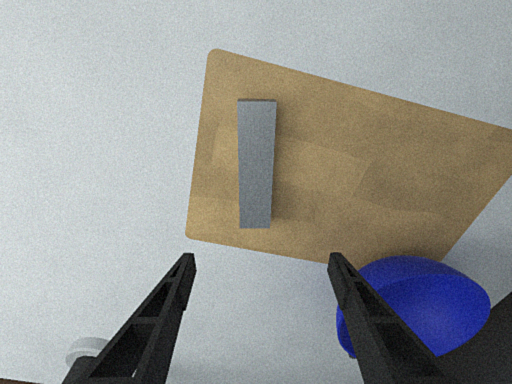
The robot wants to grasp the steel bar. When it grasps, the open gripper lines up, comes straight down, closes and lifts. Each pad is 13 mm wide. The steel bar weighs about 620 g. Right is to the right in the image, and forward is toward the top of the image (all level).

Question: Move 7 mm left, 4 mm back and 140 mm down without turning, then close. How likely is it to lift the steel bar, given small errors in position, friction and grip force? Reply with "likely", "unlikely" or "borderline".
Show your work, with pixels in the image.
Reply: Open fingertips: (218, 166) and (286, 166)
Their height above the table: 3 mm
Way in: clear.
The fingers overlap it by 14 mm from their tips.
Width at the pads: 34 mm
Once gripped, the pads press on it head-on.
Weight: about 620 g
Center of mass: (255, 170), 2 mm horizontally from the middle of where it's gripped
The pads can hold that.
Answer: likely
